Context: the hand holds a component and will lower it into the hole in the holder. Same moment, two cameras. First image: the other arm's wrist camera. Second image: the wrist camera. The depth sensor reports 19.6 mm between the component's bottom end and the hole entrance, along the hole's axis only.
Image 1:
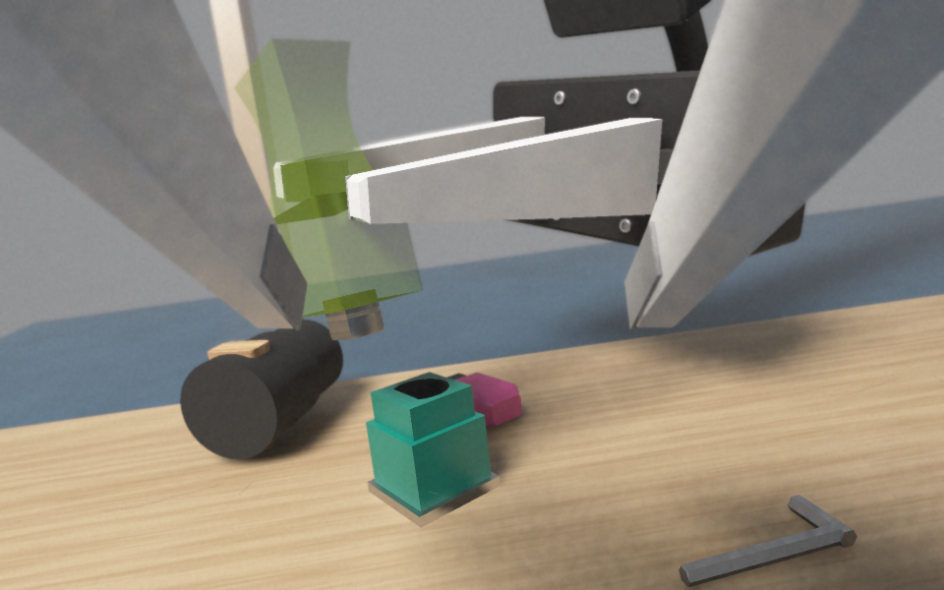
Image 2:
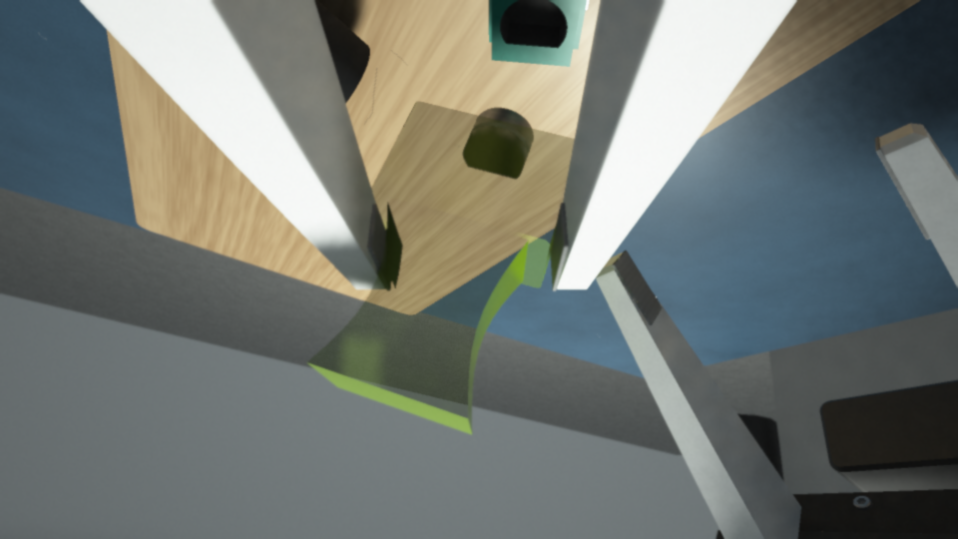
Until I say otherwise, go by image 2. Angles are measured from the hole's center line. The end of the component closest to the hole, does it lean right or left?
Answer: It leans right.

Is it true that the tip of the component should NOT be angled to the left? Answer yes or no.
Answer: no

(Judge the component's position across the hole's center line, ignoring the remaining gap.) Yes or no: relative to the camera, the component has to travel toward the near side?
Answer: Yes

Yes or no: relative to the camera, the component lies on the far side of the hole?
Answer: Yes

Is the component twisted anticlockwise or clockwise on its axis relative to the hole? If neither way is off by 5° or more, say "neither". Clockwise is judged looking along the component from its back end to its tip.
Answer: neither

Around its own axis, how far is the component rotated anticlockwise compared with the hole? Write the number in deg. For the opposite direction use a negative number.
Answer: 0

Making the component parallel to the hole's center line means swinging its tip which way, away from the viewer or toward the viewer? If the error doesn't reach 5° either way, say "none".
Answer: none

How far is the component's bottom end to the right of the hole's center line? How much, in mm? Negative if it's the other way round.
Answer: -3

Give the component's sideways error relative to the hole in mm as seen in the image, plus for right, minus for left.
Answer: -3 mm
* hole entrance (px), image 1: (420, 388)
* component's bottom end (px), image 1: (356, 335)
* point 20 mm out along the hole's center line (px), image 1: (411, 323)
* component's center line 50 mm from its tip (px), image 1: (312, 156)
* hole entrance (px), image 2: (533, 28)
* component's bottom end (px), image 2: (505, 129)
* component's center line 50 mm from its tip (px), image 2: (438, 294)
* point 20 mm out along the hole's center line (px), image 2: (525, 86)
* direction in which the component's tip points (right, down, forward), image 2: [0.32, -0.85, 0.41]
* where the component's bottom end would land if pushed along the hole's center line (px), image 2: (513, 76)
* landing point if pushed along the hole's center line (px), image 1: (366, 402)
